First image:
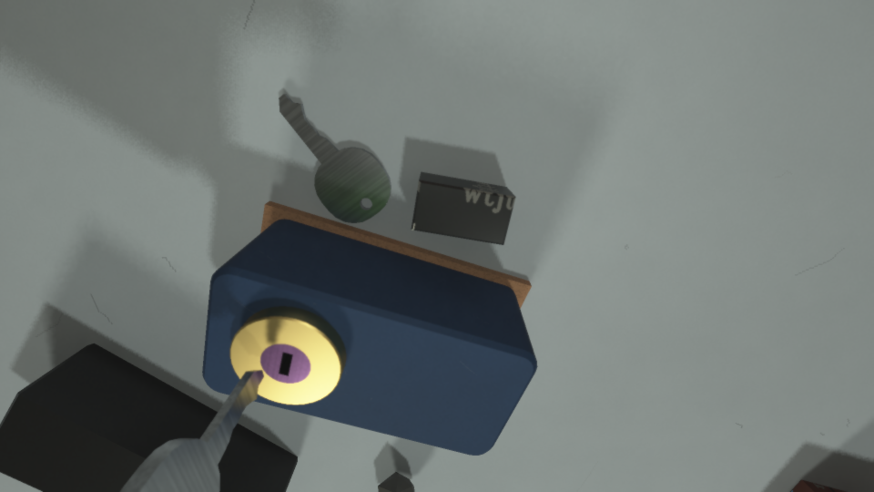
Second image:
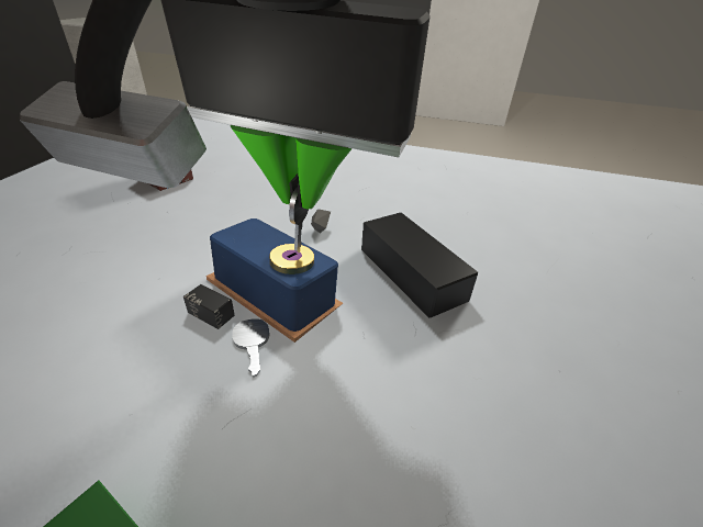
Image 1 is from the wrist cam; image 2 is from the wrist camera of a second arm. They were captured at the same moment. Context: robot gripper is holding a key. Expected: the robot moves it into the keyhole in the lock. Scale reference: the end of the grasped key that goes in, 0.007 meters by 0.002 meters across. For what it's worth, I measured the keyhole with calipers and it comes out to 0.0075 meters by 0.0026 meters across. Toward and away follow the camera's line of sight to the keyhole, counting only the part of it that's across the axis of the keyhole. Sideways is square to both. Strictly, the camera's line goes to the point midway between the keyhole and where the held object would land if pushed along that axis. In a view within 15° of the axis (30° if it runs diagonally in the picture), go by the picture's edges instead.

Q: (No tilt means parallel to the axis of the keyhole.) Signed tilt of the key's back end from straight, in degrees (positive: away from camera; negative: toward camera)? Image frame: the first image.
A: +2°
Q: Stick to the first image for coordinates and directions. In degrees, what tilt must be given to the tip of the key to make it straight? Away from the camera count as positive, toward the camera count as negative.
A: +2°
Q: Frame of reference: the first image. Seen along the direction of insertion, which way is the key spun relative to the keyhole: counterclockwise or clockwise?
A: It's spun counterclockwise.
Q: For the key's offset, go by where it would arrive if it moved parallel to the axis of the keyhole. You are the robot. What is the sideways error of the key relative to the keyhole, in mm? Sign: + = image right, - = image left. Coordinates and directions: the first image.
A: -4.4 mm
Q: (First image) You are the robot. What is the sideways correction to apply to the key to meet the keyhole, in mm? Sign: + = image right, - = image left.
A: +4.4 mm
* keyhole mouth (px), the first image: [285, 364]
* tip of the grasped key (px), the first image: [259, 373]
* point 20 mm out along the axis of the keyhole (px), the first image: [247, 431]
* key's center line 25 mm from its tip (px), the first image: [196, 473]
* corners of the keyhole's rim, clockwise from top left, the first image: [282, 351], [293, 354], [288, 376], [278, 373]
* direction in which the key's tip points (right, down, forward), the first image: [0.04, -0.43, 0.90]
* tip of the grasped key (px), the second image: [297, 252]
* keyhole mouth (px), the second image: [292, 255]
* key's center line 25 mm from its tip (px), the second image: [299, 216]
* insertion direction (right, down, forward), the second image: [-0.09, 0.83, 0.55]
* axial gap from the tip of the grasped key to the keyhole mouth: 4.3 mm
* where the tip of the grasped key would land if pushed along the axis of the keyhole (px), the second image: [297, 257]
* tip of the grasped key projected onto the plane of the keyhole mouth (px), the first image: [267, 361]
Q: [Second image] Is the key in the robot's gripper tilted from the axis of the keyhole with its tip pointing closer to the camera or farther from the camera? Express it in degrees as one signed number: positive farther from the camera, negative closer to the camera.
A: -1
